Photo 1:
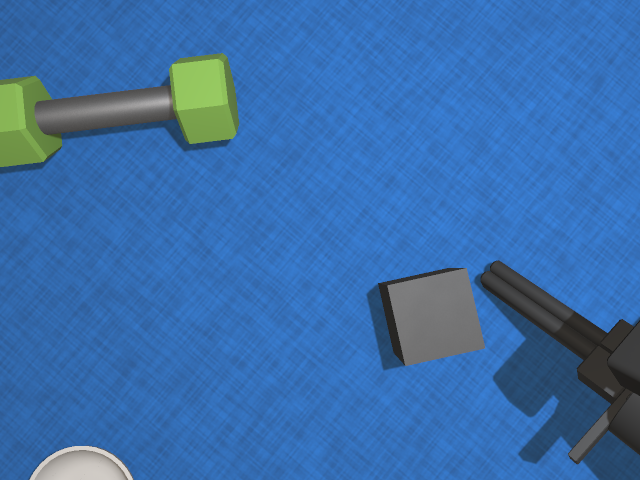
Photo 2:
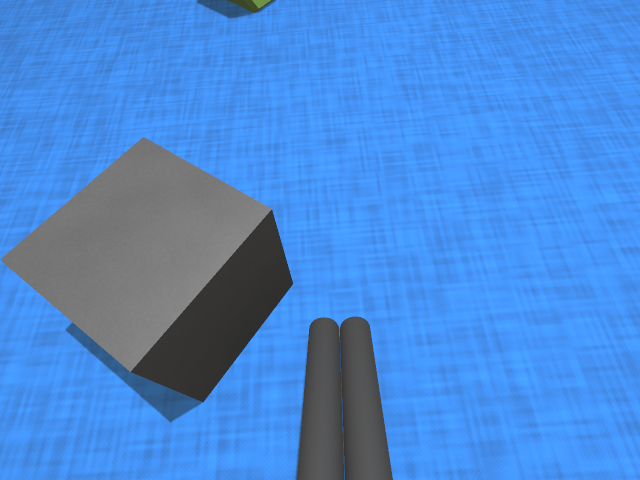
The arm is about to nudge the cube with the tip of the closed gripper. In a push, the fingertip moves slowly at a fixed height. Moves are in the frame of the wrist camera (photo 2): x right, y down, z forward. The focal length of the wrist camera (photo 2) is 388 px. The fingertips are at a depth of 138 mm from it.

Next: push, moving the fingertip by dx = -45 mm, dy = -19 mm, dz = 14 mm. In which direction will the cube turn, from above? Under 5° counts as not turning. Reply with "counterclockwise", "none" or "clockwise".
counterclockwise
